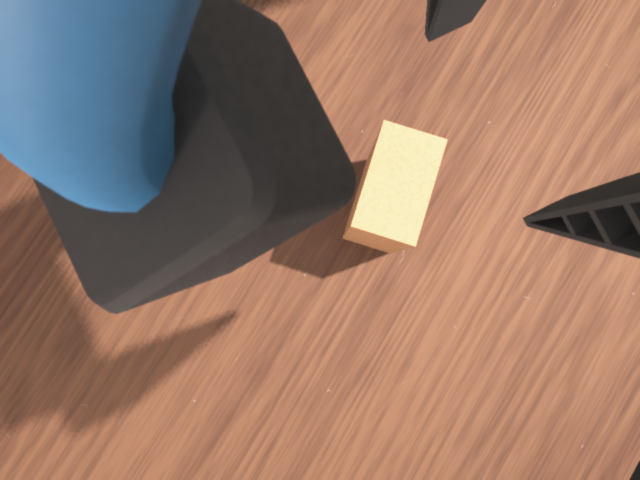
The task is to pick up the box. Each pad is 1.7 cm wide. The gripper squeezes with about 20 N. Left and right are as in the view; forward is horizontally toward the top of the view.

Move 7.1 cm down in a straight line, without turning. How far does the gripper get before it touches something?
All the way
